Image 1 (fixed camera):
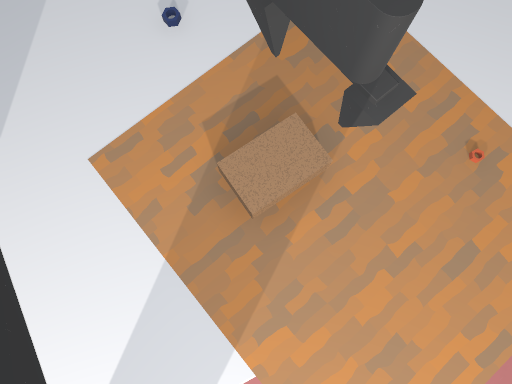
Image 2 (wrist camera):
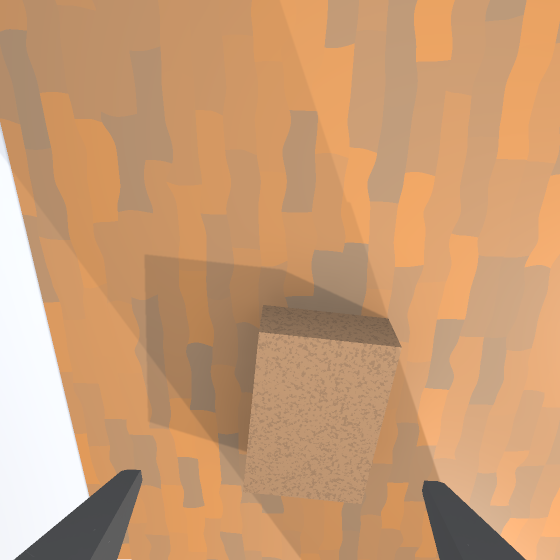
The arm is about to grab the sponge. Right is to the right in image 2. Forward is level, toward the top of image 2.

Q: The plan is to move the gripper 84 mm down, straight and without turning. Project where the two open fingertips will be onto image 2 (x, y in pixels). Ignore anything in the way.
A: [201, 331] and [370, 336]

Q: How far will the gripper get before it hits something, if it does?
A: About 75 mm

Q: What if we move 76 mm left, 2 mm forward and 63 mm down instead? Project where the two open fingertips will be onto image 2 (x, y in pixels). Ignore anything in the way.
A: [18, 348] and [202, 354]

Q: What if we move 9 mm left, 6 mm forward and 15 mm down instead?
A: [127, 422] and [383, 431]

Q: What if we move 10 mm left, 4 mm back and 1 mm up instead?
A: [110, 486] and [388, 497]

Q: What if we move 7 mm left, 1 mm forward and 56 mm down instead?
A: [170, 363] and [365, 369]

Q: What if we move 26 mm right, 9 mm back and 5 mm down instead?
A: [236, 483] and [501, 493]

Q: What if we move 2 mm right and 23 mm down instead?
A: [171, 420] and [410, 429]

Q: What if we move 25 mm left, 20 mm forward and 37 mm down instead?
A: [98, 347] and [326, 355]
